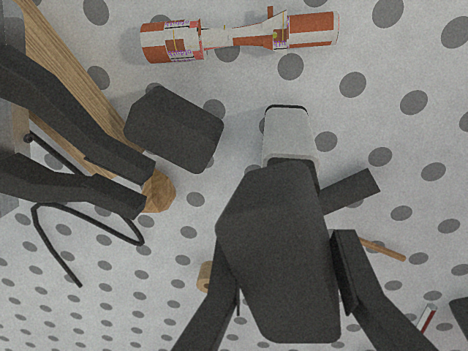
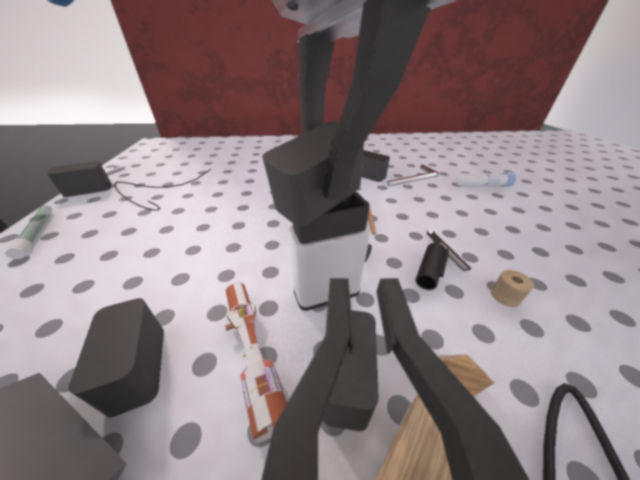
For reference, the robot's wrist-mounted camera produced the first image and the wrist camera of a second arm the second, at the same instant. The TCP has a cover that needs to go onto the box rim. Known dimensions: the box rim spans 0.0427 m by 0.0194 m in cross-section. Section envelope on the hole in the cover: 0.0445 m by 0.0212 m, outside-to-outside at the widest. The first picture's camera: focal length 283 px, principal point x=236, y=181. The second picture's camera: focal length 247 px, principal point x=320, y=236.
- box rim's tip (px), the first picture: x=287, y=226
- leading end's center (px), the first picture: x=290, y=223
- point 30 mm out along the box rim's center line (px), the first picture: x=290, y=291
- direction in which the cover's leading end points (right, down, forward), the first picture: [0.26, -0.42, 0.87]
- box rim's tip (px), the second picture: x=330, y=203
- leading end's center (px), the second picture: x=319, y=195
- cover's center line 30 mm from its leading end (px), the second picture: x=315, y=144
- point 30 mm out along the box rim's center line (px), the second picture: x=332, y=151
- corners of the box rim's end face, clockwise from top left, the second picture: x=289, y=201, x=356, y=190, x=371, y=205, x=299, y=219
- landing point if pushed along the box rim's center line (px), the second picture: x=319, y=205
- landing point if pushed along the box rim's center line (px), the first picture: x=289, y=213
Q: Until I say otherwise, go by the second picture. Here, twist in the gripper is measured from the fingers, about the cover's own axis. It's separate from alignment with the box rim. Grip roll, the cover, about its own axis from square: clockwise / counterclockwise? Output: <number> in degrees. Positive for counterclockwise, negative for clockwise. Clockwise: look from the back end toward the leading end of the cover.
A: 21.2
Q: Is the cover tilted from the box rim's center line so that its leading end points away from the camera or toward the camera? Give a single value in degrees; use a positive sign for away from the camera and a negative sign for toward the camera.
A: 11.1
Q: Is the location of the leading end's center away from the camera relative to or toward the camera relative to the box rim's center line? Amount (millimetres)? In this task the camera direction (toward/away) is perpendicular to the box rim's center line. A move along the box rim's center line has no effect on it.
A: toward, 2.4 mm
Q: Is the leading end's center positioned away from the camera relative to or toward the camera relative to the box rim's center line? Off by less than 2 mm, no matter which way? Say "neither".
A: toward
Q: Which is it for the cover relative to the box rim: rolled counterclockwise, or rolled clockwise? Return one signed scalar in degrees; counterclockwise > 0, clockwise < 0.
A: 23.3
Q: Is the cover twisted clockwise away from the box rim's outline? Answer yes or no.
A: No
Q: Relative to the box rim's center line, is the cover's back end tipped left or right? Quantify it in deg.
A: left, 3.4 degrees
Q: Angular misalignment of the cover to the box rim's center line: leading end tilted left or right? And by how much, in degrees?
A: right, 3.4 degrees
